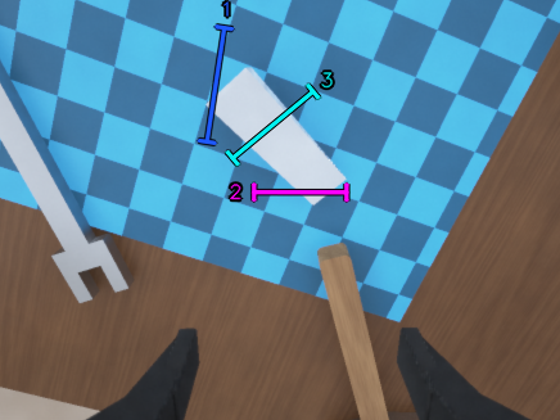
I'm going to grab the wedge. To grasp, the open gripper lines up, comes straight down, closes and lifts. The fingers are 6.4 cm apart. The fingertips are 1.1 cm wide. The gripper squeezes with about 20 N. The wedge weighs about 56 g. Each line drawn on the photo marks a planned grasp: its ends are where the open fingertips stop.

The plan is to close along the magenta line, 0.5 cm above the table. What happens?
It slips out of the fingers as they lift.
